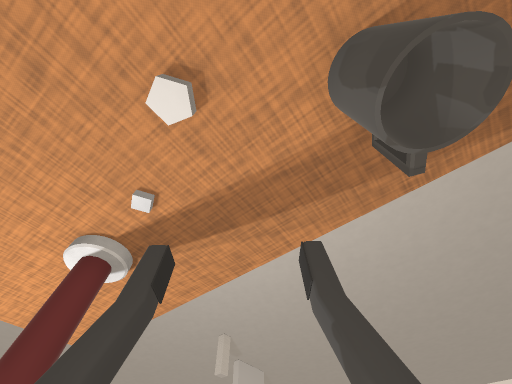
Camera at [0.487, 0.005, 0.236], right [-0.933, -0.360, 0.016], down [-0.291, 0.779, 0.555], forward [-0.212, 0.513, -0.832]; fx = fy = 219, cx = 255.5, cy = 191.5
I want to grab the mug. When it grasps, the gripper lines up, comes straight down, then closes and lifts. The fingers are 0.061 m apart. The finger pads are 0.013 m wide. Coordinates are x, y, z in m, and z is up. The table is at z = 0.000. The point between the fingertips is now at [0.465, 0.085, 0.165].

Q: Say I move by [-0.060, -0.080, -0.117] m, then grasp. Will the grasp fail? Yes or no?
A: No

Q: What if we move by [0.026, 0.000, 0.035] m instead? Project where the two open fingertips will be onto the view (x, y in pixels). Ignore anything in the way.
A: [58, 322] and [248, 317]

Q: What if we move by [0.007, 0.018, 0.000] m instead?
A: [153, 273] and [272, 270]

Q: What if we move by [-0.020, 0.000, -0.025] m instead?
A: [219, 228] and [322, 225]

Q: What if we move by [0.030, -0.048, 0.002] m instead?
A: [102, 147] and [287, 142]

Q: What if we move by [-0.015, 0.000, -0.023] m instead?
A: [210, 229] and [316, 227]

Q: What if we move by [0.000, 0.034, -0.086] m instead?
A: [195, 201] and [264, 199]

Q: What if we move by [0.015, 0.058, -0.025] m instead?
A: [146, 274] and [235, 272]

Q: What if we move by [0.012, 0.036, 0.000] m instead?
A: [139, 292] and [250, 289]
